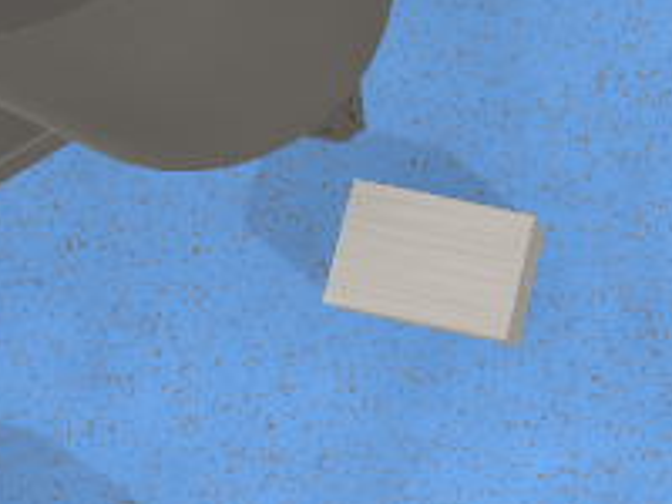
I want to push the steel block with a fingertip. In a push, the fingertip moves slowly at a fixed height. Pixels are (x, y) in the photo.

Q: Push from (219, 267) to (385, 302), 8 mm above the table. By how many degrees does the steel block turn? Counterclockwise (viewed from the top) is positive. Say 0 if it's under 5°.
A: 18
